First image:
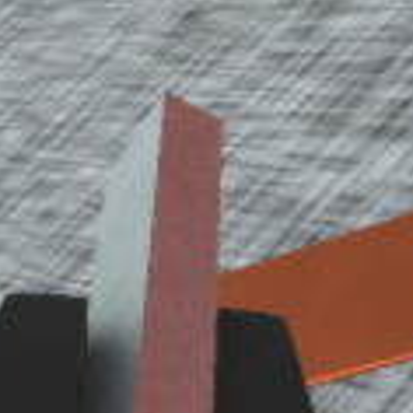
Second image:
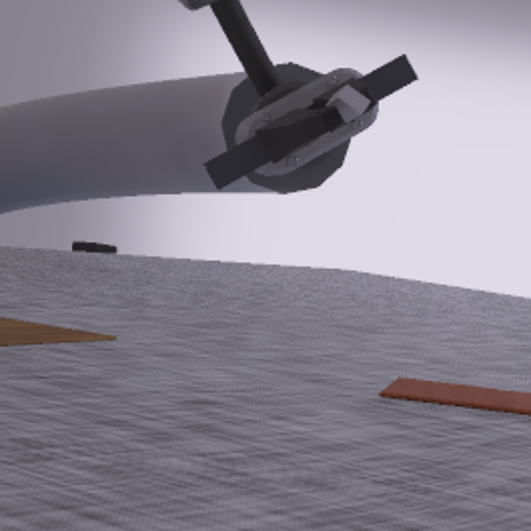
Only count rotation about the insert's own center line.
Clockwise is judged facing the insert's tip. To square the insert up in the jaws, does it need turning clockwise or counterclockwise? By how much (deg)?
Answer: clockwise, 25°
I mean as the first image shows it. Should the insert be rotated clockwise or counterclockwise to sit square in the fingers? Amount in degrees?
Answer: counterclockwise, 25°
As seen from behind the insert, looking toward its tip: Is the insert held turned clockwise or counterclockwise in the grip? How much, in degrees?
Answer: clockwise, 25°
